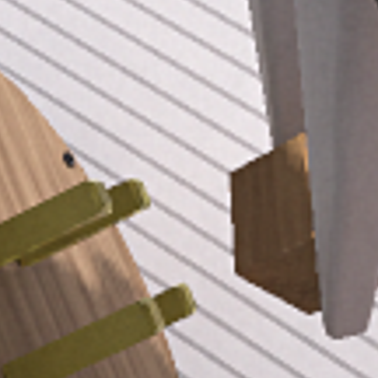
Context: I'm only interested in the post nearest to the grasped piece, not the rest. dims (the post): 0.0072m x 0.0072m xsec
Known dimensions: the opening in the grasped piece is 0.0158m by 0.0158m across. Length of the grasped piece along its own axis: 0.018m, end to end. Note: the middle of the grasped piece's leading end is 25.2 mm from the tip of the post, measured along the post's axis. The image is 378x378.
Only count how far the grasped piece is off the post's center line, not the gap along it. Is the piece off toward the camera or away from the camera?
away from the camera
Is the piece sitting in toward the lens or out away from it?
out
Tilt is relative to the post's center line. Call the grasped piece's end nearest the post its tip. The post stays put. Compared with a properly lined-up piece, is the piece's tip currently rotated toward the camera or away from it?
The tip is rotated 19.5° away from the camera.
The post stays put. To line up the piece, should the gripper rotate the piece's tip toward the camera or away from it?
Rotate the tip 19.5° toward the camera.
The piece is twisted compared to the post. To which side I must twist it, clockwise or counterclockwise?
Counterclockwise
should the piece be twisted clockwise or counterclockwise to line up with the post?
counterclockwise
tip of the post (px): (156, 313)
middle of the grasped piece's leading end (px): (269, 243)
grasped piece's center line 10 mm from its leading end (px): (310, 223)
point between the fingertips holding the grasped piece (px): (321, 258)
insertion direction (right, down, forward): [-0.88, 0.45, 0.15]
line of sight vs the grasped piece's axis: 59.4 degrees
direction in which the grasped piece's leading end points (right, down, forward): [-0.76, 0.45, 0.47]
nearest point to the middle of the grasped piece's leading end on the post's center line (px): (272, 258)
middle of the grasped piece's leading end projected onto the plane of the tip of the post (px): (155, 297)
